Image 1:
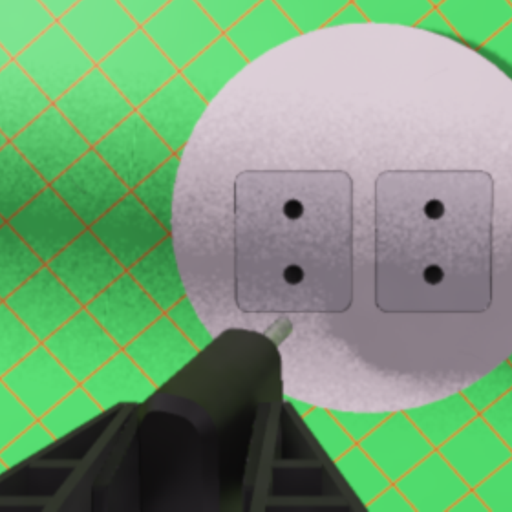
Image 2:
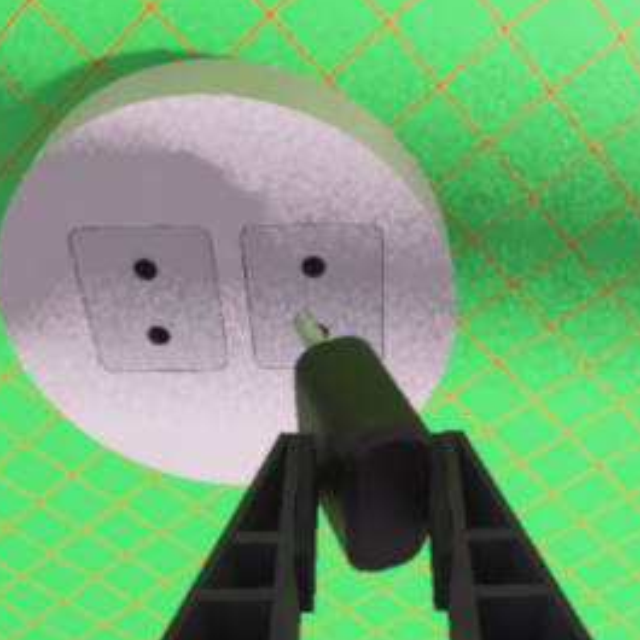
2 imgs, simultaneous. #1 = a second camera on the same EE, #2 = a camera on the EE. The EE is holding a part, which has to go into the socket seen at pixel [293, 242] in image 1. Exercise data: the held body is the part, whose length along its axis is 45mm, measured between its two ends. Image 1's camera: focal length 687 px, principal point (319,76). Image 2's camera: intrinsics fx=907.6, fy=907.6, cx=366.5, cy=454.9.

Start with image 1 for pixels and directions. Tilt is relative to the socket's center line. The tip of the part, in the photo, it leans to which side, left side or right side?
right
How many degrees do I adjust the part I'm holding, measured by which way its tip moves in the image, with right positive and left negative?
-20.8°
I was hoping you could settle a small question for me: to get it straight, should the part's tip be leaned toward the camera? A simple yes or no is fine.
No
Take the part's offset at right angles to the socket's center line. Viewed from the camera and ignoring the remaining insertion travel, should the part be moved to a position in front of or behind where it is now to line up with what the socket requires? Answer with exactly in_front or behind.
in_front
